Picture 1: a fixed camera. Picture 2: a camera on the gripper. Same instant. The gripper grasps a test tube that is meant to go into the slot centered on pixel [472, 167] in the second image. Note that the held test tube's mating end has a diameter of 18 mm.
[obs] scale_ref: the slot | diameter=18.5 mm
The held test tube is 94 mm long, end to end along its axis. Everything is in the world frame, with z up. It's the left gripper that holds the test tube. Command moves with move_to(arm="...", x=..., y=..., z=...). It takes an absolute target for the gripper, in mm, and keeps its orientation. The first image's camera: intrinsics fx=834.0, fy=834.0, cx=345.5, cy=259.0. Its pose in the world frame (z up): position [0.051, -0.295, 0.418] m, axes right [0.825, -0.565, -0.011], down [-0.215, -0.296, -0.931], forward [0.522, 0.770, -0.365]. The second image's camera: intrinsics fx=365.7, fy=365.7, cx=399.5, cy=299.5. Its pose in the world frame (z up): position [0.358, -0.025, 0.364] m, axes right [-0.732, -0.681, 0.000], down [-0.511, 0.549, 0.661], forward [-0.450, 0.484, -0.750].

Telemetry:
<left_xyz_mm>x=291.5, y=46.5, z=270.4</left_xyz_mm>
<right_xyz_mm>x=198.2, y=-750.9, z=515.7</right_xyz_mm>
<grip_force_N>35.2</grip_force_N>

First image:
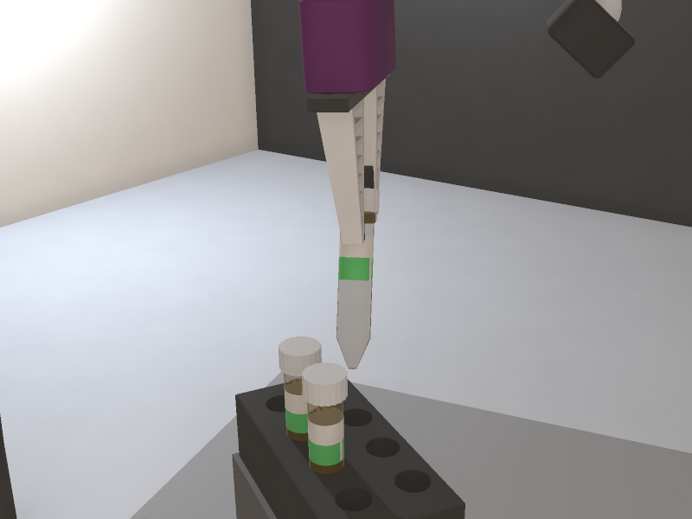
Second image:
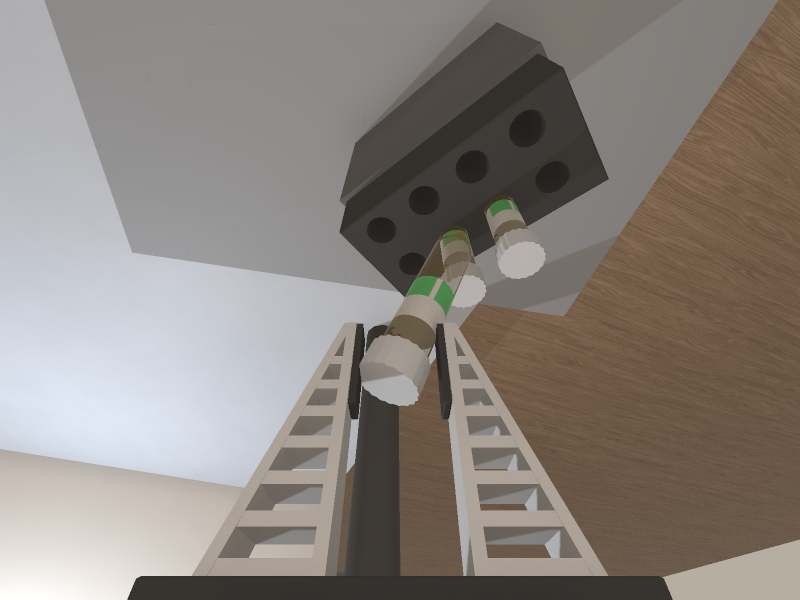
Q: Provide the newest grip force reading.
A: 35.2 N

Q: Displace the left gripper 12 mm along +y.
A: move_to(arm="left", x=291.5, y=58.5, z=270.4)
